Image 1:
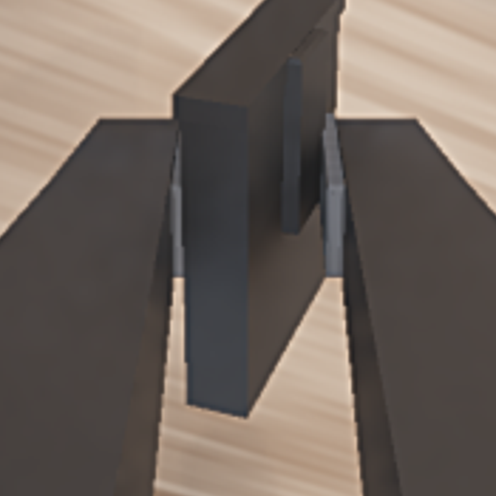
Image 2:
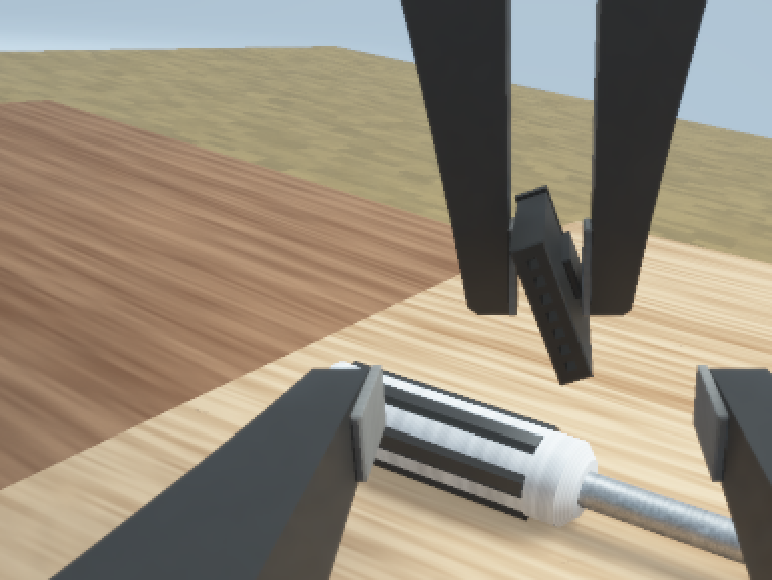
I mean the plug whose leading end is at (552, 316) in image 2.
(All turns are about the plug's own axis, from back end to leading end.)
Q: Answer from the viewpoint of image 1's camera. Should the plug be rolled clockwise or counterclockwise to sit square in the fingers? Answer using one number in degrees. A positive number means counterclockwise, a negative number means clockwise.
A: 20
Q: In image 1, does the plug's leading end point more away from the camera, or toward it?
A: away
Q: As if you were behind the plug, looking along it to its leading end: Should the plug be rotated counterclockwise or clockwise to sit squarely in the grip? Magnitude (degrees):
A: counterclockwise, 20 deg
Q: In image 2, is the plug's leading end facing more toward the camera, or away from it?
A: toward
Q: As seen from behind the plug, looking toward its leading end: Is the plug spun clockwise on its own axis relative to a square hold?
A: yes
